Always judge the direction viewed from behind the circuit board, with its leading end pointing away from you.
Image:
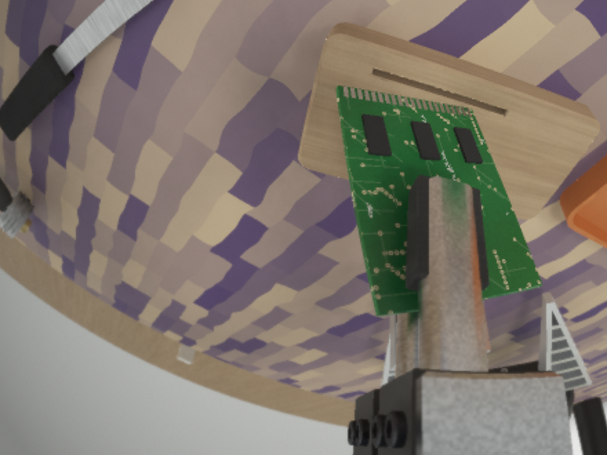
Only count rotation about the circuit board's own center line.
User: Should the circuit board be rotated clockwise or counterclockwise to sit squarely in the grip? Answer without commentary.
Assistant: counterclockwise
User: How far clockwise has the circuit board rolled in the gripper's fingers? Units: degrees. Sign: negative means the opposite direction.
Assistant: 5.7
